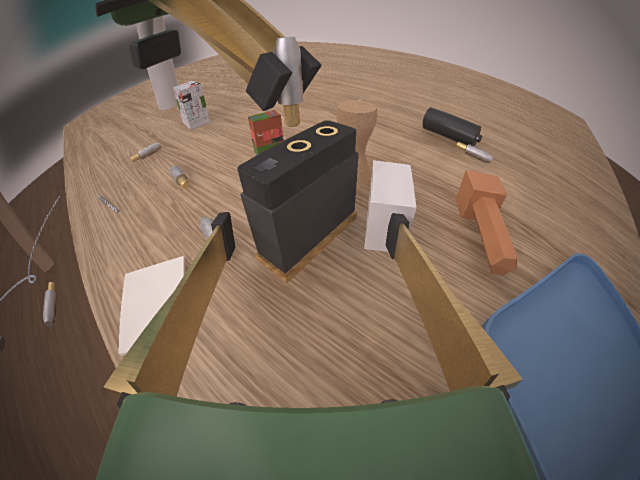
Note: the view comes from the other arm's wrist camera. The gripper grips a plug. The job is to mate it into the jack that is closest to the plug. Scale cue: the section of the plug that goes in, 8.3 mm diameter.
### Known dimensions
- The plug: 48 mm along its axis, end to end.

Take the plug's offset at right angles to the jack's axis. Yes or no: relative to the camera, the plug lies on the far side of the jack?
Yes
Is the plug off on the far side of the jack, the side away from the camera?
Yes
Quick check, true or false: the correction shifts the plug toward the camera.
True
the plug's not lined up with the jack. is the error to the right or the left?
to the left
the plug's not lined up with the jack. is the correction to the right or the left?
to the right
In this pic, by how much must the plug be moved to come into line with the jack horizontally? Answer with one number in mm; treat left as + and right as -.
-2 mm
